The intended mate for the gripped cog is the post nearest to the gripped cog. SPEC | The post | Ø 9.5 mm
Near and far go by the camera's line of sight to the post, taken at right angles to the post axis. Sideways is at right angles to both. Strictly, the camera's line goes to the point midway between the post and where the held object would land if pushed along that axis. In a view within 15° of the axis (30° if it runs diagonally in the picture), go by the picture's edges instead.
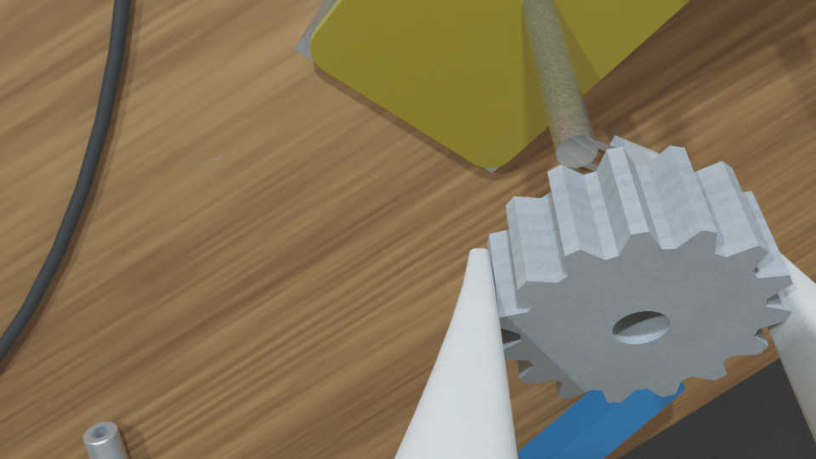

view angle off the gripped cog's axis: 51°
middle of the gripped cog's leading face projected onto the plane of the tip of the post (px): (589, 144)
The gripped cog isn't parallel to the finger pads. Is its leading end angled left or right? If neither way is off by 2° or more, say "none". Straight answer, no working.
none
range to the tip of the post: 18.3 cm
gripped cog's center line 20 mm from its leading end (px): (640, 327)
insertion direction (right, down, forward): [-0.02, -0.70, 0.71]
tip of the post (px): (577, 151)
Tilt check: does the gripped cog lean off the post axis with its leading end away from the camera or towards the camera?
towards
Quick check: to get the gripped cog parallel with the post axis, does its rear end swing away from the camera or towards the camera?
towards
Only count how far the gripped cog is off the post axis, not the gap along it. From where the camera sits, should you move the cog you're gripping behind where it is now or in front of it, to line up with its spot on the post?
Behind
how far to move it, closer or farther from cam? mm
farther, 1.2 mm
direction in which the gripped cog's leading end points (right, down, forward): [-0.02, -0.73, 0.68]
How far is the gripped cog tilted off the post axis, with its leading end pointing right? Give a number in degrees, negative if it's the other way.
1
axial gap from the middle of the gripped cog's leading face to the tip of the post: 31.9 mm
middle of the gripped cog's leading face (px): (618, 245)
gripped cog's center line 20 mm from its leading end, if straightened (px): (641, 325)
